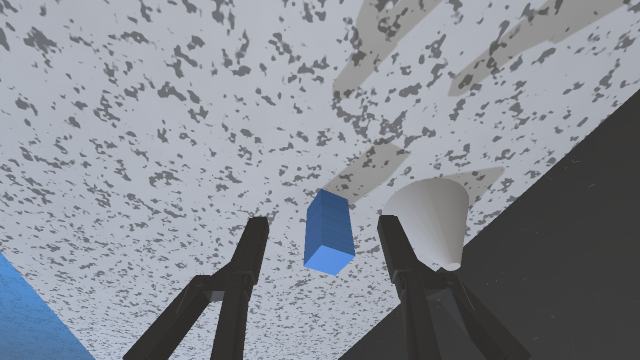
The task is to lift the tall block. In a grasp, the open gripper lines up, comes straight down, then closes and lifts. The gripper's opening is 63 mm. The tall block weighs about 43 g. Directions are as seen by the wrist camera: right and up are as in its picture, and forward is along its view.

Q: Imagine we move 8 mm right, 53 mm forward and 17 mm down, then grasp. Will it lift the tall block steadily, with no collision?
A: Yes.
